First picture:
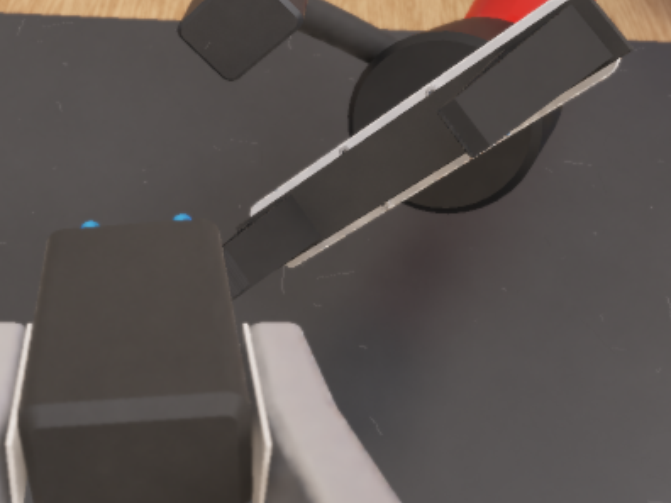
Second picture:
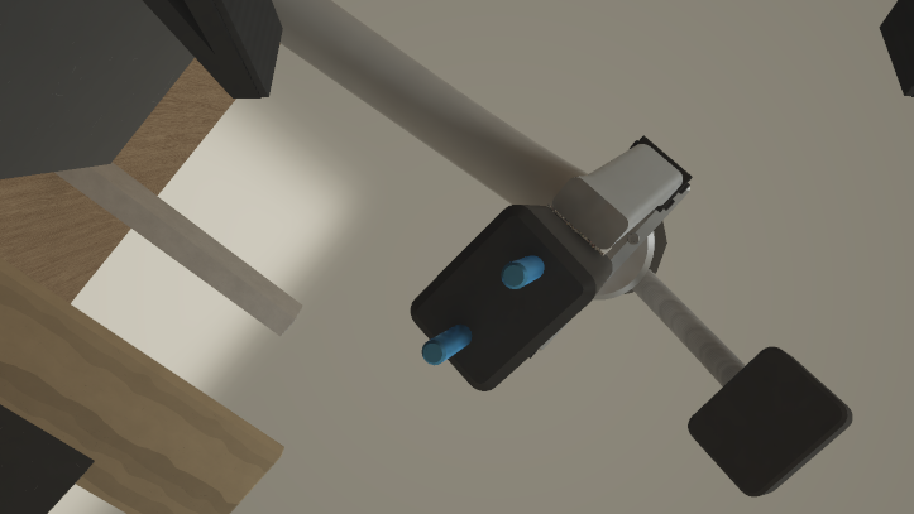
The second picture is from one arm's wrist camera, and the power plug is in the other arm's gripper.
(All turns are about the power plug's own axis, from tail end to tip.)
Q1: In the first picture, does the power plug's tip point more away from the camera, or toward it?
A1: away
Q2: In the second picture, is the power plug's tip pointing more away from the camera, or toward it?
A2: toward
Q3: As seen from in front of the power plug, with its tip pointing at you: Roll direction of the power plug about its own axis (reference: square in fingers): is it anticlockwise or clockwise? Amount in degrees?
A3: 5 degrees clockwise
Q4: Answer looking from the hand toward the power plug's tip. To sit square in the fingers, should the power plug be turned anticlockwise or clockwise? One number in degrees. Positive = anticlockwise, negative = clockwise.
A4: -5
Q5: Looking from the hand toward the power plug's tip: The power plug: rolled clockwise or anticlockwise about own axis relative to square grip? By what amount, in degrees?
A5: 5 degrees anticlockwise
